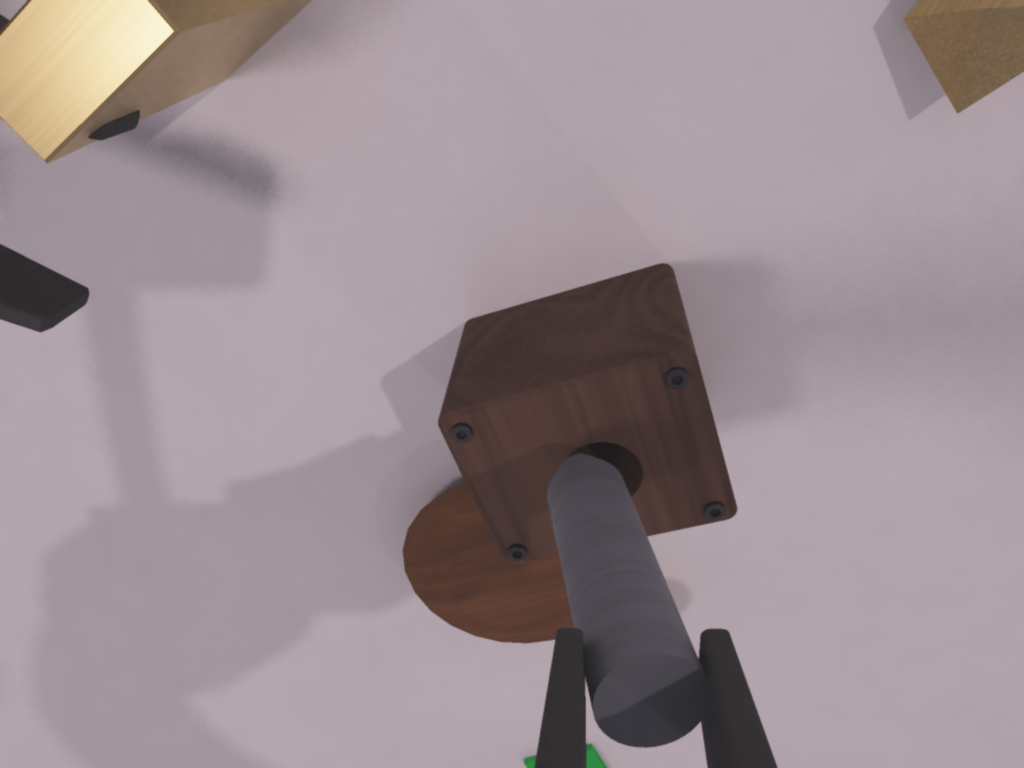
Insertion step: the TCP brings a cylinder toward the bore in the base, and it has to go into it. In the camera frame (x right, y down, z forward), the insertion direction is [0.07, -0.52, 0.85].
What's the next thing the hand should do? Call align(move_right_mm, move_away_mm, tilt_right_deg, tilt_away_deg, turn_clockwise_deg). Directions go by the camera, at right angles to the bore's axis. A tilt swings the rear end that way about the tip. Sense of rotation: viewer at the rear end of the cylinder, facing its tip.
align(5.5, 3.8, -9, 10, 0)
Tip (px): (579, 471)
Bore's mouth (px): (602, 474)
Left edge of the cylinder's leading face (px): (560, 472)
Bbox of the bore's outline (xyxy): [561, 442, 642, 505]
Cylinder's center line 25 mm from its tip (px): (596, 526)
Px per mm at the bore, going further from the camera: 3.2
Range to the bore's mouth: 19.1 cm
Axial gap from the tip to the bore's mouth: 3 mm
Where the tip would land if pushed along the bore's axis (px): (579, 462)
